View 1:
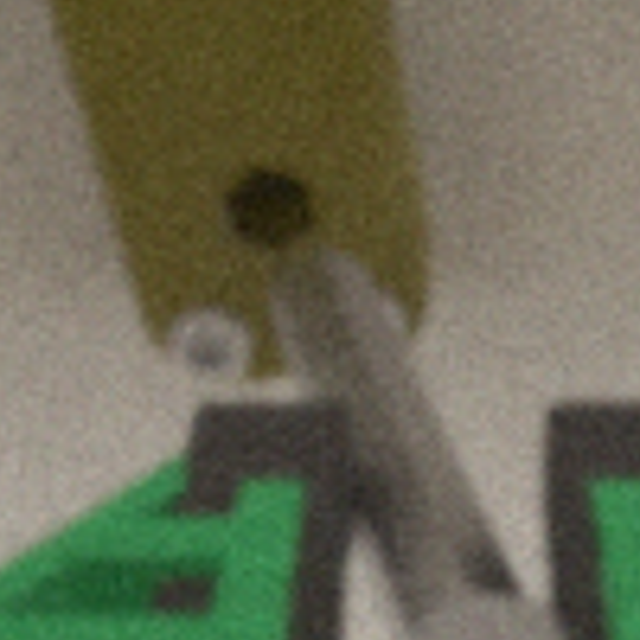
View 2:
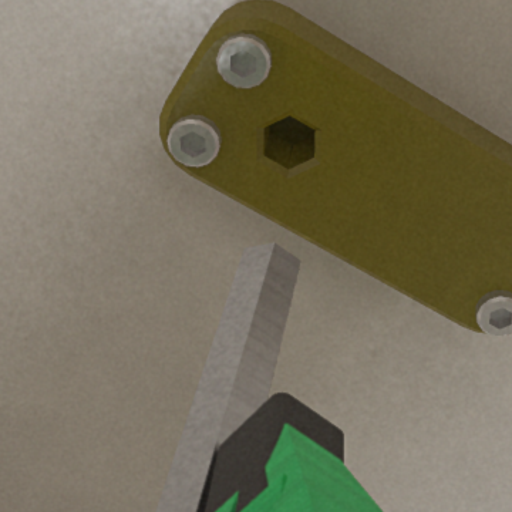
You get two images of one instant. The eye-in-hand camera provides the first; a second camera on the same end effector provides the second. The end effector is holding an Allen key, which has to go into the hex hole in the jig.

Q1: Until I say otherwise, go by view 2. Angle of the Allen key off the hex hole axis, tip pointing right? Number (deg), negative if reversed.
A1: 4
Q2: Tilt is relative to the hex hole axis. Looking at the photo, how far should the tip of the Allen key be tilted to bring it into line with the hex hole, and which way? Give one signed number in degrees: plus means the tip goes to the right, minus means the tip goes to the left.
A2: -4°
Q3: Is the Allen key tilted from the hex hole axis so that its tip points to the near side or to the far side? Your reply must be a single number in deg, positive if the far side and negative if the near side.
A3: -14
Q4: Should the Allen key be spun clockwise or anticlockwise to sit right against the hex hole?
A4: anticlockwise
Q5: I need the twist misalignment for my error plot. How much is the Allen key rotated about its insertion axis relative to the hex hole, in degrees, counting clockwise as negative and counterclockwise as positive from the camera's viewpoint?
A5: -9°
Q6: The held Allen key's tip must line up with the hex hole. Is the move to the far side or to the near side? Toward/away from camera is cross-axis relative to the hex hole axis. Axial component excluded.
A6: near side
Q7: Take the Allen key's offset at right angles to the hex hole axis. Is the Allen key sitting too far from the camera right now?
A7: Yes
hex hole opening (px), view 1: (269, 213)
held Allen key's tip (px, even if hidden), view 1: (317, 291)
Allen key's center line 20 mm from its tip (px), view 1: (384, 449)
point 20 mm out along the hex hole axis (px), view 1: (242, 358)
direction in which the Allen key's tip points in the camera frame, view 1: [-0.25, -0.48, 0.84]
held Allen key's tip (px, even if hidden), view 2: (271, 262)
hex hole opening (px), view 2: (288, 145)
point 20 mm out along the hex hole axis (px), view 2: (272, 226)
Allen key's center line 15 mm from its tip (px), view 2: (236, 384)
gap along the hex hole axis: 17.3 mm
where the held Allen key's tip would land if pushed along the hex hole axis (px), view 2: (285, 188)
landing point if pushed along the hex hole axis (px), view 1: (332, 172)
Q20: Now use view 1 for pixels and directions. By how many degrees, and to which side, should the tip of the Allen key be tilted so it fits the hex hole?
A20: 14° to the right
